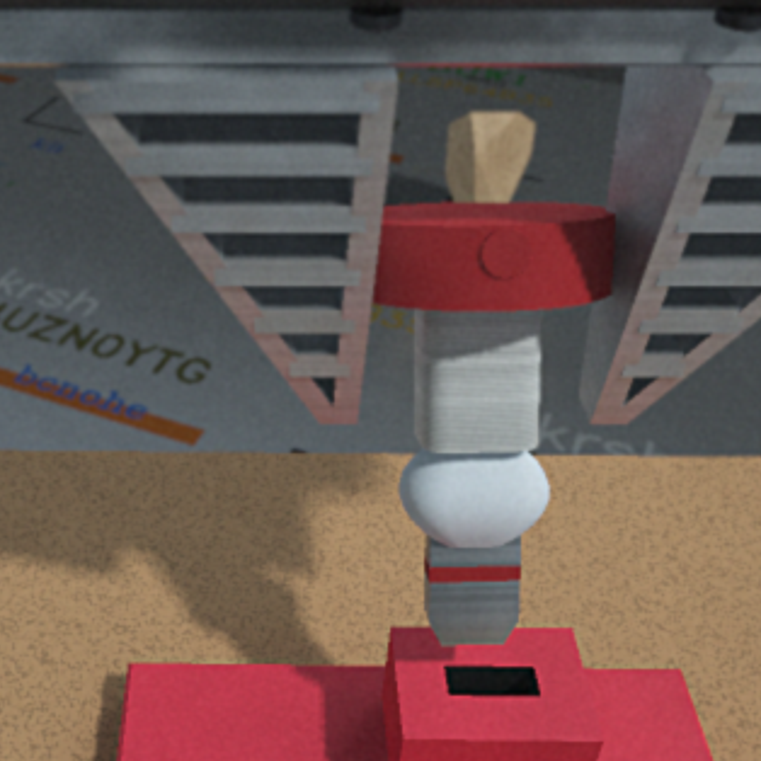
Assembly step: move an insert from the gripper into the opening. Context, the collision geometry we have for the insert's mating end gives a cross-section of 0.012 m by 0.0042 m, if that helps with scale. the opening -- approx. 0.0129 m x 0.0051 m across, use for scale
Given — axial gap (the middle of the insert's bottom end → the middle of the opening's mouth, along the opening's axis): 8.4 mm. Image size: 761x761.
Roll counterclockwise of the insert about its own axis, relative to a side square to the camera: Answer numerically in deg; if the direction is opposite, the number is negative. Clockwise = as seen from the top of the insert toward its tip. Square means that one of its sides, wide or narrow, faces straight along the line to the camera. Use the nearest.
+11.4
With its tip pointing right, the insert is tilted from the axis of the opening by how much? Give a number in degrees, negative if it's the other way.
+9.7
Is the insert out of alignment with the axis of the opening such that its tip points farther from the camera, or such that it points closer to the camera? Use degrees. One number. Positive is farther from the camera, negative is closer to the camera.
-23.5
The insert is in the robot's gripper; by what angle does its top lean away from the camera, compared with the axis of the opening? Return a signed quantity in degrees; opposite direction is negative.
+23.5
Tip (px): (470, 639)
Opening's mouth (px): (491, 680)
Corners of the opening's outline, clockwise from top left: (443, 665), (534, 666), (541, 697), (448, 695)
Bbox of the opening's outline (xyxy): [443, 665, 541, 697]
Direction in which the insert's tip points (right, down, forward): [0.03, 0.97, 0.22]
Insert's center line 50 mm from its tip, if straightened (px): (529, 345)
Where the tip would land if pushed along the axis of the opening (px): (463, 677)
